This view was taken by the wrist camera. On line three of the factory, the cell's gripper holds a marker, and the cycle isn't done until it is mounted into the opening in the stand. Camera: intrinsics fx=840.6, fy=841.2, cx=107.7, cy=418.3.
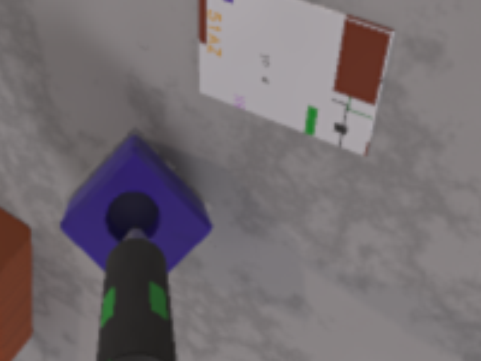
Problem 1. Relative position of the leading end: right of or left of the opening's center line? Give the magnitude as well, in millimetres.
Right, 1.0 mm
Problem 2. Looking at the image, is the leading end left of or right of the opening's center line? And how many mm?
Right, 1.0 mm
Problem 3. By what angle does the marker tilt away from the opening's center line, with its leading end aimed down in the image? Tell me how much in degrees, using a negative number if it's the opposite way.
-4
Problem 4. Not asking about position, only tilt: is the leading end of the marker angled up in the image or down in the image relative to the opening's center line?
Up
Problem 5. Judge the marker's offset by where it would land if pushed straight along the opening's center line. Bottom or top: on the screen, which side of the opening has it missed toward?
bottom
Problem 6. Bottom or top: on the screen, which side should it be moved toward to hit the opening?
top
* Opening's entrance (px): (132, 218)
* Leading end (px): (135, 227)
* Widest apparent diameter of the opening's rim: 55 px
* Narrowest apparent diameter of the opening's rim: 54 px
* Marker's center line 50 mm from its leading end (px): (136, 283)
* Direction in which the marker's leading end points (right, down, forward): [0.03, -0.48, 0.88]
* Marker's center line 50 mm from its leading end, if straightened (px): (135, 268)
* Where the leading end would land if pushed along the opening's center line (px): (136, 222)
